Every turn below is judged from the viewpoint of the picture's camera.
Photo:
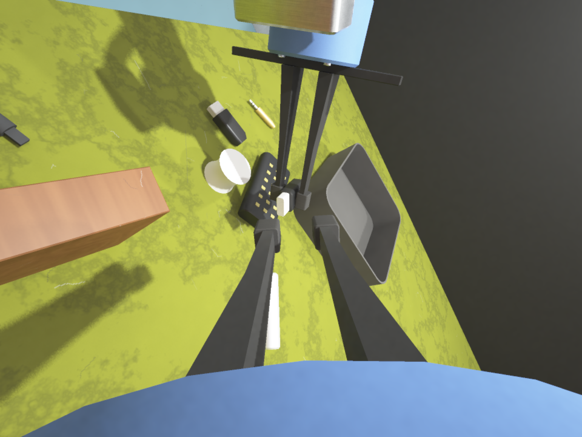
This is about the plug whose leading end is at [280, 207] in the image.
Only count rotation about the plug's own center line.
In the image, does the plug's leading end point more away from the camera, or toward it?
toward
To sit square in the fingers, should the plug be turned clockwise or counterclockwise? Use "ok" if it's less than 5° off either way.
clockwise
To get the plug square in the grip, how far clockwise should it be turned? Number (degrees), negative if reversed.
9
